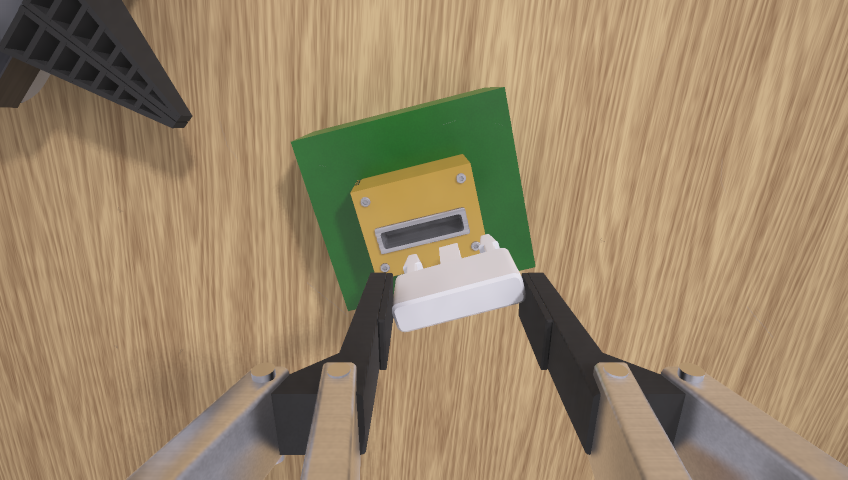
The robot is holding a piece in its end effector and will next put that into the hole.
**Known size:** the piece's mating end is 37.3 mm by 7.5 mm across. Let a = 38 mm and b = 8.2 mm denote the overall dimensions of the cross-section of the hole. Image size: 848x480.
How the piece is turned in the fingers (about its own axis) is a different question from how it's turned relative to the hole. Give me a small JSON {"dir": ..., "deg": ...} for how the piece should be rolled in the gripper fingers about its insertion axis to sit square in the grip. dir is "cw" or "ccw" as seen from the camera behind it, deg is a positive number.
{"dir": "cw", "deg": 16}

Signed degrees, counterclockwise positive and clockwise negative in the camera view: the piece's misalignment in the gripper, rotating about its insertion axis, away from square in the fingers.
16°

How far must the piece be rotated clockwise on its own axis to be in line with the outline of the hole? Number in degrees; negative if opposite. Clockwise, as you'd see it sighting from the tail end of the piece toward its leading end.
3

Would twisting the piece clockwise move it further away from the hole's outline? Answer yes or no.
No

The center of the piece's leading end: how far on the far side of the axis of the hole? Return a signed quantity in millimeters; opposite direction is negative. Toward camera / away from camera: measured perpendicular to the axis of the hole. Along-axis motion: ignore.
2.0

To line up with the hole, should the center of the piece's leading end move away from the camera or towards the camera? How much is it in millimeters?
Towards, 2.0 mm

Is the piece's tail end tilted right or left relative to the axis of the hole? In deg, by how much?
Left, 2°

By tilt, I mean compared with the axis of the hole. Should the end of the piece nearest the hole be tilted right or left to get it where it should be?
left

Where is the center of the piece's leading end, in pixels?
(450, 253)

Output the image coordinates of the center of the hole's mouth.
(422, 231)

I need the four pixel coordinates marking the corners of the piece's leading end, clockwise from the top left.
(407, 255), (489, 233), (493, 250), (412, 272)

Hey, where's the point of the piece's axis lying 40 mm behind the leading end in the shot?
(457, 300)

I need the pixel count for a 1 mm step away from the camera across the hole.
2.1

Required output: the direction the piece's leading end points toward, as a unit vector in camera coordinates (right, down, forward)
[0.00, -0.34, 0.94]

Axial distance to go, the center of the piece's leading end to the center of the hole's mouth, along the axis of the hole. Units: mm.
27.4 mm

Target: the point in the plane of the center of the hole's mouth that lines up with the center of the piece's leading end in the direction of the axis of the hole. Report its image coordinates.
(445, 232)

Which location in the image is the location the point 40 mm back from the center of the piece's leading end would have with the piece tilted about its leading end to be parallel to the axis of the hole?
(462, 298)
